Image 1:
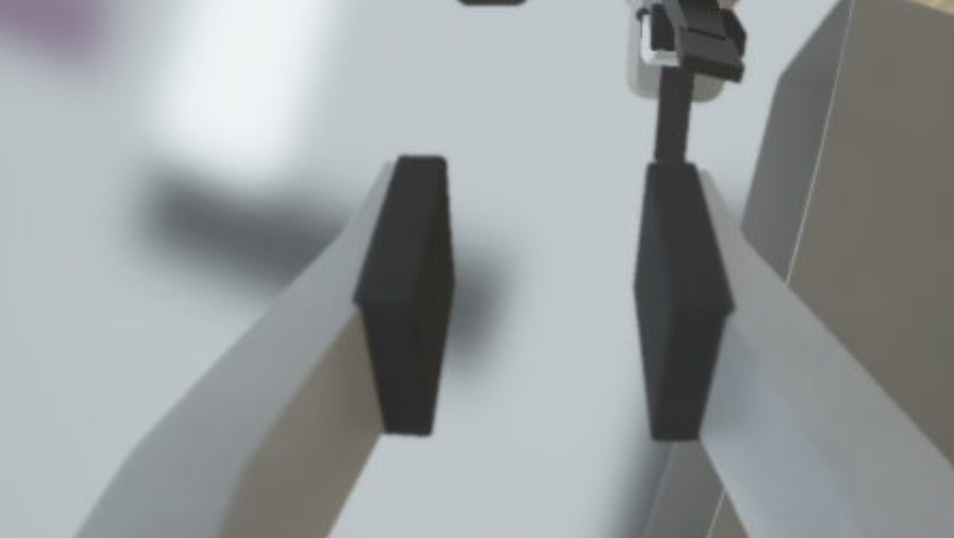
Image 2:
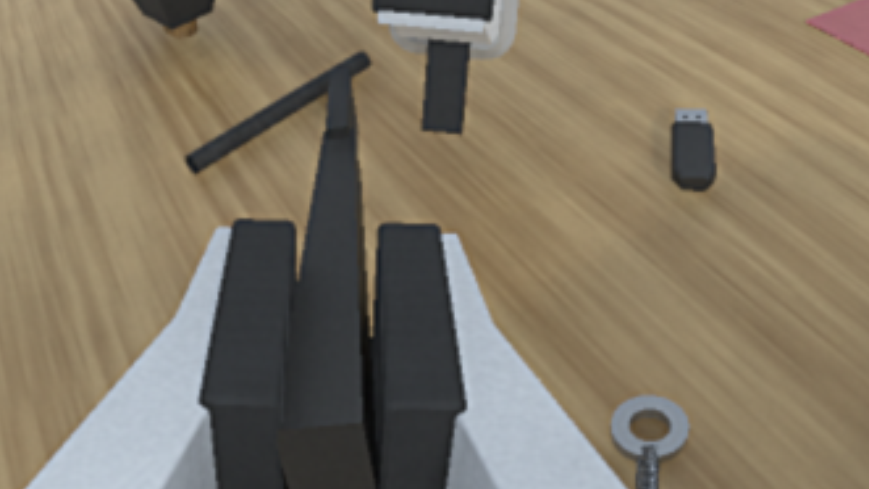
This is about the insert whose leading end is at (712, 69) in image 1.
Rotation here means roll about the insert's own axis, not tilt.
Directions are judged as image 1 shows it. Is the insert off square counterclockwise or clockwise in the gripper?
clockwise
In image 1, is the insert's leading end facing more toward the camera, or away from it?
toward
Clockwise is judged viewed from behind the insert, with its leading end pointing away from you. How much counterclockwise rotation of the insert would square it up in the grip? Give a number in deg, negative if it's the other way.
-10
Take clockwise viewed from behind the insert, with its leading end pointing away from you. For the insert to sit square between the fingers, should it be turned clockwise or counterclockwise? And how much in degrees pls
clockwise, 10 deg
